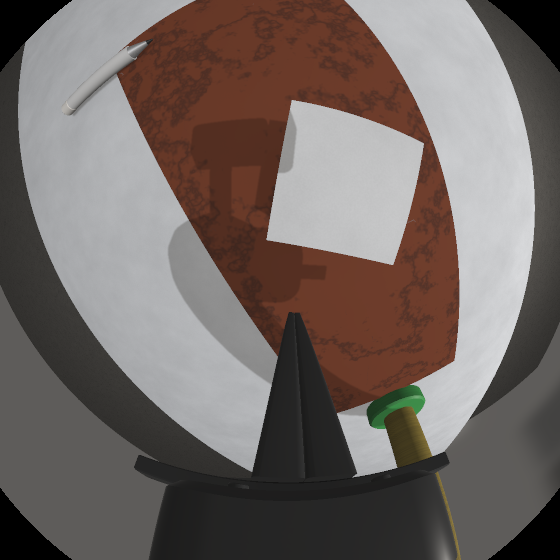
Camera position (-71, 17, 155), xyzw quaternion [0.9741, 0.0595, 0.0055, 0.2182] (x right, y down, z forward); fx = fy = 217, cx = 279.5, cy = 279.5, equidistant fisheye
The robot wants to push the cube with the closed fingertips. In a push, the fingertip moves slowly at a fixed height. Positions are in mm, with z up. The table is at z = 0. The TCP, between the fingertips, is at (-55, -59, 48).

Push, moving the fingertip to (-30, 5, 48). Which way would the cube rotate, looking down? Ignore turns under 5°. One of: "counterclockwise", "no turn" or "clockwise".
counterclockwise
